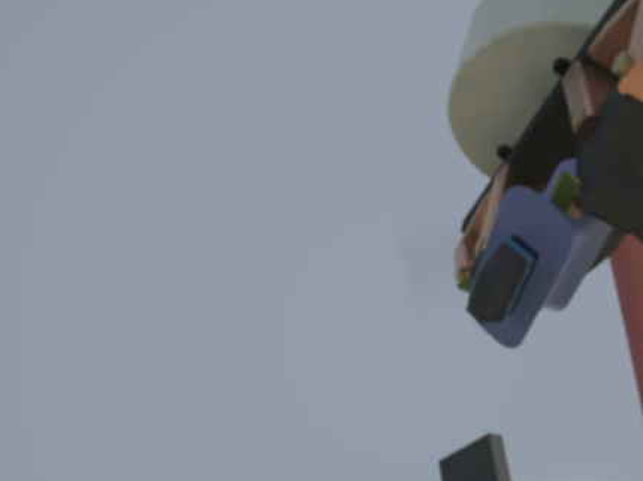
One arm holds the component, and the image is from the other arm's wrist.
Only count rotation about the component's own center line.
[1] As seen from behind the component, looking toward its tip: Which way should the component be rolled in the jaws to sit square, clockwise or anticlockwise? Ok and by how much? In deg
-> Anticlockwise, 14°
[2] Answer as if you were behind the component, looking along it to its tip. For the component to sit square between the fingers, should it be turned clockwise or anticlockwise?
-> Anticlockwise
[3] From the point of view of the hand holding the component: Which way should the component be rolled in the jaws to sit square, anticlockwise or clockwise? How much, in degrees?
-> Anticlockwise, 14°
